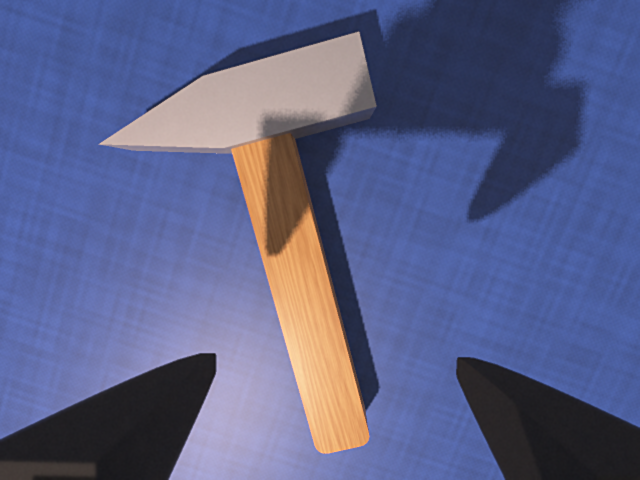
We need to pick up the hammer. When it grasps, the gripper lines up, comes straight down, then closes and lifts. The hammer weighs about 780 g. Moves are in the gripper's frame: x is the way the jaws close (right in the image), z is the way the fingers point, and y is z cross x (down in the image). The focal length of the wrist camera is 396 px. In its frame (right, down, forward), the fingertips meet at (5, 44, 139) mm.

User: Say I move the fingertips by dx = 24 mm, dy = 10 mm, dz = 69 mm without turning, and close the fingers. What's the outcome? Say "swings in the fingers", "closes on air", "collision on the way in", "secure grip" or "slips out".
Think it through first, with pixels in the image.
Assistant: Open fingertips: (300, 323) and (460, 325)
Their height above the table: 5 mm
Way in: a finger hits the hammer at (297, 341).
Answer: collision on the way in

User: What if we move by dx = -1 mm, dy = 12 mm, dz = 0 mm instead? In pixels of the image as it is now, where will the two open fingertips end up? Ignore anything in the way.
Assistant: (213, 395) and (450, 399)

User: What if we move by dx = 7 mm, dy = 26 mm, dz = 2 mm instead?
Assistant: (239, 426) and (470, 431)

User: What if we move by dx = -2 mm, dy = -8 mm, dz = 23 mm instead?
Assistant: (228, 318) and (434, 321)

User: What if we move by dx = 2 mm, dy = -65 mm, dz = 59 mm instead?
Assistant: (251, 178) and (427, 179)
